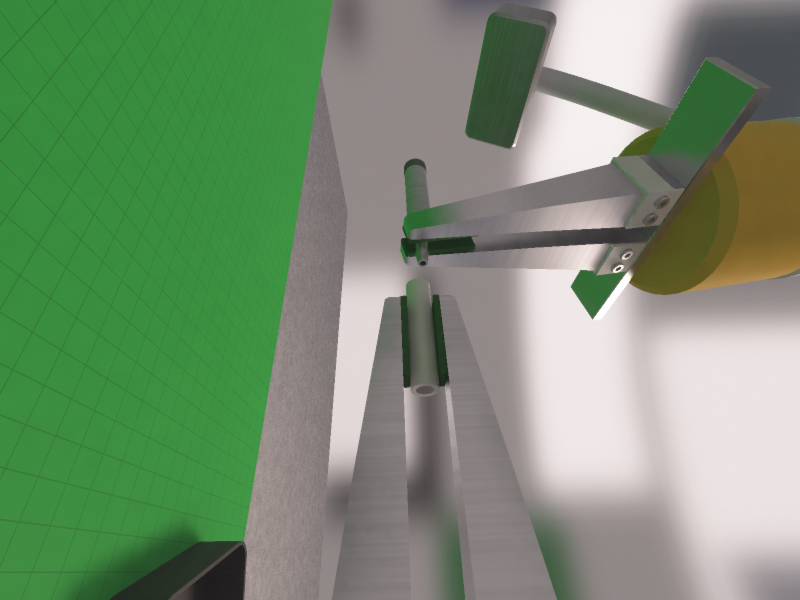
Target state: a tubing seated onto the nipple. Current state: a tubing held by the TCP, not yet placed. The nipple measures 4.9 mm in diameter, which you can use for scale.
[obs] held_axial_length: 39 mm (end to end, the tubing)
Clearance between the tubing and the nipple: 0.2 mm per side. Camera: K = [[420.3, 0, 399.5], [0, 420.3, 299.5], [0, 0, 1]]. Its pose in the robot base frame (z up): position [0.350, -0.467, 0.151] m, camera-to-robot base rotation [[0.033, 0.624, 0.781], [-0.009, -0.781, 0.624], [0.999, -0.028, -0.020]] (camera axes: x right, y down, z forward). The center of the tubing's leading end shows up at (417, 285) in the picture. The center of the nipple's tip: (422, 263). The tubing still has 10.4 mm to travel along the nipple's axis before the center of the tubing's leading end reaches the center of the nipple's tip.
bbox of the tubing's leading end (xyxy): [405, 277, 429, 293]
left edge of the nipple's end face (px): (417, 263)
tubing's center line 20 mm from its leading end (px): (421, 334)
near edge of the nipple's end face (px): (422, 259)
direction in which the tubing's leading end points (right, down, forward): [-0.03, -0.78, 0.62]
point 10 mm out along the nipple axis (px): (424, 284)
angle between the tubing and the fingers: 0°
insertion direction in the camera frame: [-0.03, -0.78, 0.62]
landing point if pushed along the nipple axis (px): (416, 263)
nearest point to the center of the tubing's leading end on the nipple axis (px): (424, 285)
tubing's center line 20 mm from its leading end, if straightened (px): (421, 334)
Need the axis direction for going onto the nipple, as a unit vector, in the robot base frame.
[0.00, 1.00, -0.02]
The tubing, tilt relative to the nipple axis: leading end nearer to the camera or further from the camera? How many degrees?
0°
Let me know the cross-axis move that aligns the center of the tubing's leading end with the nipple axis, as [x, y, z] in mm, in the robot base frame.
[0.1, 0.0, 2.4]
